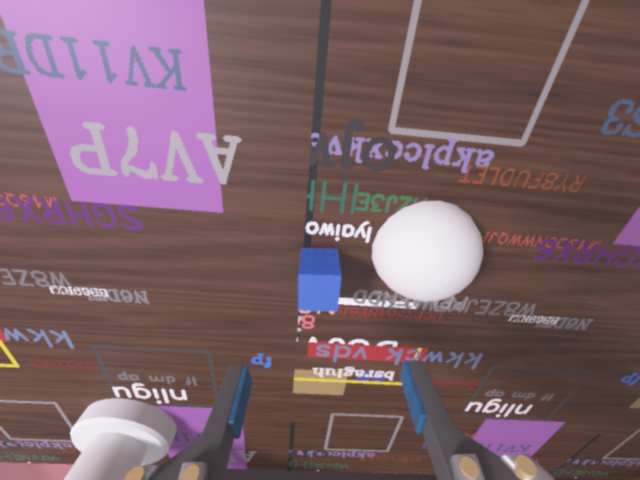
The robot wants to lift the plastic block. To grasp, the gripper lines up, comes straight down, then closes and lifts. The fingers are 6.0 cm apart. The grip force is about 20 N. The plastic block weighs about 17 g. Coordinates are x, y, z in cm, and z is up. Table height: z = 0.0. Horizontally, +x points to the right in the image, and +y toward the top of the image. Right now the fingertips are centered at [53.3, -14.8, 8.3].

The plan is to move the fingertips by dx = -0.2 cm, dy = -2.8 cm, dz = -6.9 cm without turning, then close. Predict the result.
The fingers miss it, and close on air.
